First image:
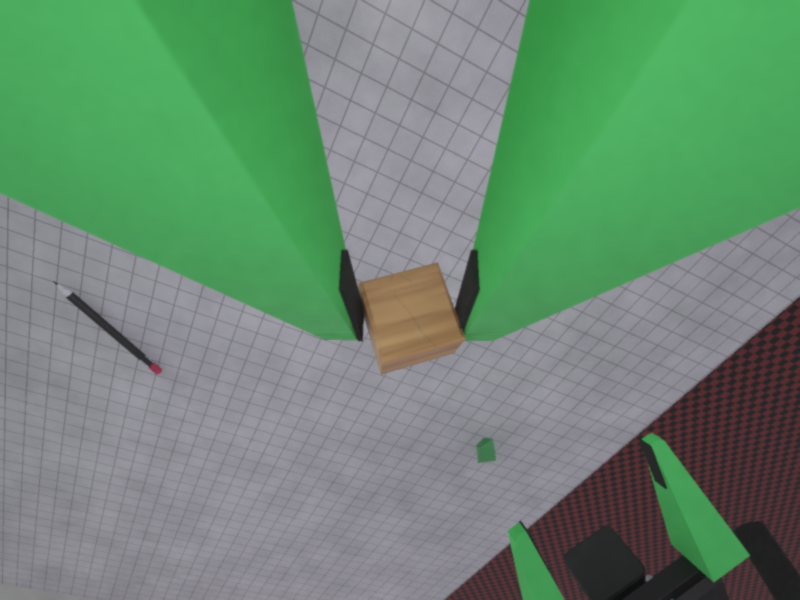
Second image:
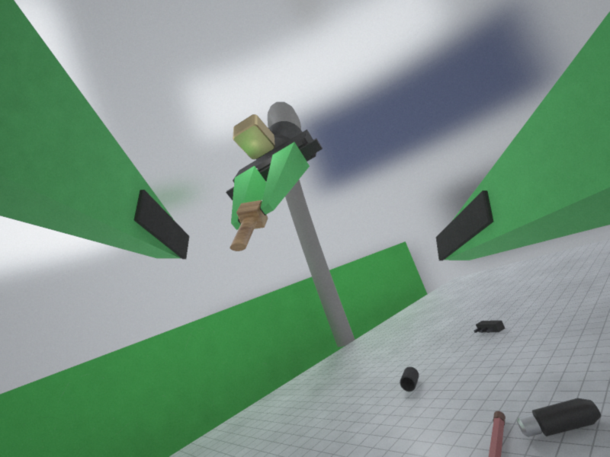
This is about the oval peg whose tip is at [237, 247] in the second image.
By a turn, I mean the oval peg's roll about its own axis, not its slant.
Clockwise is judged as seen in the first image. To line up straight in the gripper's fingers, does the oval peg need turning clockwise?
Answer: yes

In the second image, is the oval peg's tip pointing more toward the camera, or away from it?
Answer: toward

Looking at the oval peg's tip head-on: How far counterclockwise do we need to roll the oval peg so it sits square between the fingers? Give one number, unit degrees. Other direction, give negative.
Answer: 18

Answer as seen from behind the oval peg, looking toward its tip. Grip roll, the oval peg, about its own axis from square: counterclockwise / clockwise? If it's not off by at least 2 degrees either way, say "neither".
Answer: counterclockwise
